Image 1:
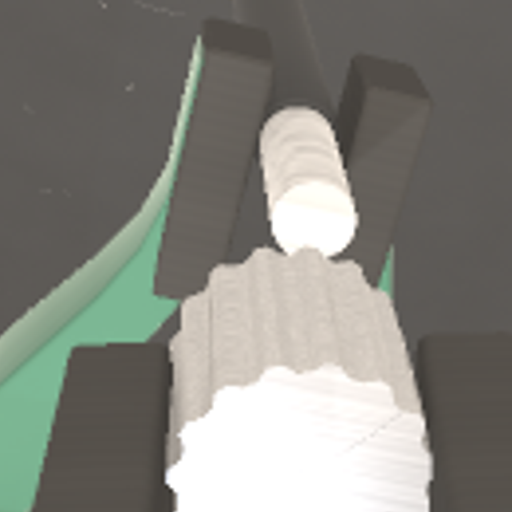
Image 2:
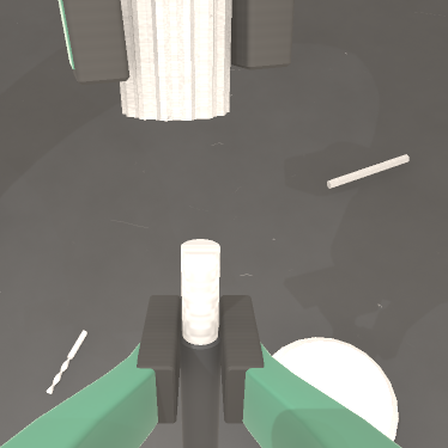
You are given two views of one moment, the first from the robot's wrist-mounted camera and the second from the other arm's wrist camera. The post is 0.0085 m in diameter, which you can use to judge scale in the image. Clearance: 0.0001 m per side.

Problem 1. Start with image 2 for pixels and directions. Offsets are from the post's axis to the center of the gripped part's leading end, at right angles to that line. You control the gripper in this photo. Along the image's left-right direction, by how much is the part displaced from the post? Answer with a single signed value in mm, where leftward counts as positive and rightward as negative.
+4.5 mm
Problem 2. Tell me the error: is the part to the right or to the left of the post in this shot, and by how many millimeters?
To the left, 4.5 millimeters
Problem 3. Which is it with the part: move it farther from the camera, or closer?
Move it farther from the camera, 1.0 mm.
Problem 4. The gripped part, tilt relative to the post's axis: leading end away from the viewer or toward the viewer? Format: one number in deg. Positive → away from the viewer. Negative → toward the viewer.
0
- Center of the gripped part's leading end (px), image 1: (286, 351)
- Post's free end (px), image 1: (314, 221)
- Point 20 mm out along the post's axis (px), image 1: (332, 309)
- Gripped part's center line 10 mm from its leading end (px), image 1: (294, 412)
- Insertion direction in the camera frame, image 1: [-0.08, -0.44, 0.89]
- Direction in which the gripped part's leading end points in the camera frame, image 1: [-0.08, -0.45, 0.89]
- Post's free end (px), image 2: (200, 247)
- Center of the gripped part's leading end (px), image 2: (176, 111)
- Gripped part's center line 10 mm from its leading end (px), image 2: (174, 49)
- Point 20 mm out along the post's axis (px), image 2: (200, 152)
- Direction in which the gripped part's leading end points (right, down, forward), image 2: [0.01, 0.87, 0.50]
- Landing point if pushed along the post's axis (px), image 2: (179, 249)
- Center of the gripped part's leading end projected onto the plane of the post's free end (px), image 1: (268, 222)
